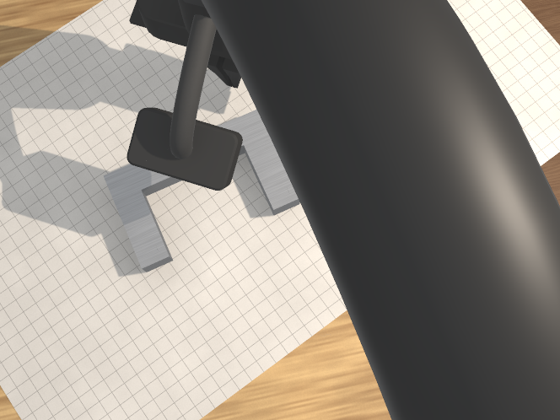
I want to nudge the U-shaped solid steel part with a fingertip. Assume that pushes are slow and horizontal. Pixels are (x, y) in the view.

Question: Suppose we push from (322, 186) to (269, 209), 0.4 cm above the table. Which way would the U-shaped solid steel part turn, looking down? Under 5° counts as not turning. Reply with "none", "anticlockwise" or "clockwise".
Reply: clockwise

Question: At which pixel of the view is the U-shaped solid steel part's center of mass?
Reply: (197, 178)

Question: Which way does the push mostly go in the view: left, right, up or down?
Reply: left
